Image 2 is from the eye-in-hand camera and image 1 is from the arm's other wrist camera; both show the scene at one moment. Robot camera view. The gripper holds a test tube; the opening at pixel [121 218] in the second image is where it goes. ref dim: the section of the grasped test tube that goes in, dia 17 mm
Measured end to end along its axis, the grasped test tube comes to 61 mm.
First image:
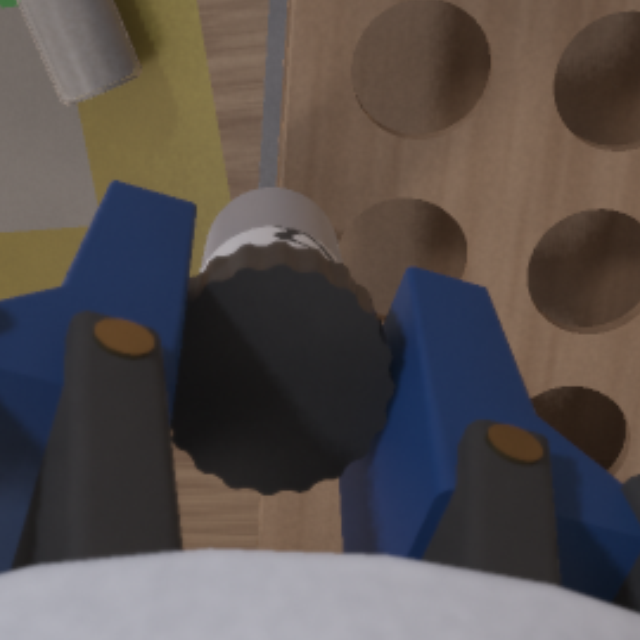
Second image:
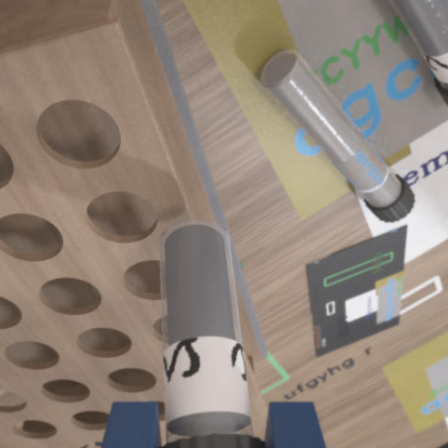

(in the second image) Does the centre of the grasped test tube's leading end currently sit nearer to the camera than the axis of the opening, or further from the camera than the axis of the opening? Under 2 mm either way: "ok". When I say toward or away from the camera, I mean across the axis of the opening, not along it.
nearer
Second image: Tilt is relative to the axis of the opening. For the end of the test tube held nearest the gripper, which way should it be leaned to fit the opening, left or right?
left
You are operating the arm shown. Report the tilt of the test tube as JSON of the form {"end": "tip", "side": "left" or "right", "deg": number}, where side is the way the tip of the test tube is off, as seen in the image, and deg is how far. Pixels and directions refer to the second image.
{"end": "tip", "side": "left", "deg": 3.3}
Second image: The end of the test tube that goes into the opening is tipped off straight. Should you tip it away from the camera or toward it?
away
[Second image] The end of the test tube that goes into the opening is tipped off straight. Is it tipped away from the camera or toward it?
toward
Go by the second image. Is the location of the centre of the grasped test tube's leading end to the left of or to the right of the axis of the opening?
right
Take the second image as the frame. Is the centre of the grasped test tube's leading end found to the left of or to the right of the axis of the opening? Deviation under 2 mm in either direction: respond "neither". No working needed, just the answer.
right
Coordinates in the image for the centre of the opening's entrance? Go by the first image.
(402,262)
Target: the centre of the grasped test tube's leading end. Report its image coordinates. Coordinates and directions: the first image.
(271,252)
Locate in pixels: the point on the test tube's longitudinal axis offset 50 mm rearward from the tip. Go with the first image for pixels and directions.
(273,350)
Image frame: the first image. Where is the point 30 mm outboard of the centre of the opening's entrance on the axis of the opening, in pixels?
(422,351)
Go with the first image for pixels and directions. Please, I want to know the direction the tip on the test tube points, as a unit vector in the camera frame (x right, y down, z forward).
[-0.01, -0.27, 0.96]
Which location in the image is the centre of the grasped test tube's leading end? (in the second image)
(194,237)
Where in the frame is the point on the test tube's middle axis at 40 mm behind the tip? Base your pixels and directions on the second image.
(206,399)
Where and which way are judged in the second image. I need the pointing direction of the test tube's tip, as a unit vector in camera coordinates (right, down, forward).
[-0.08, -0.84, 0.54]
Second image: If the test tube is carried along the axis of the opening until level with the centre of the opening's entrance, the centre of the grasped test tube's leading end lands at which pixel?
(193,213)
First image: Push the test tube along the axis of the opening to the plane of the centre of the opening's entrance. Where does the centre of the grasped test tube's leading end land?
(272,230)
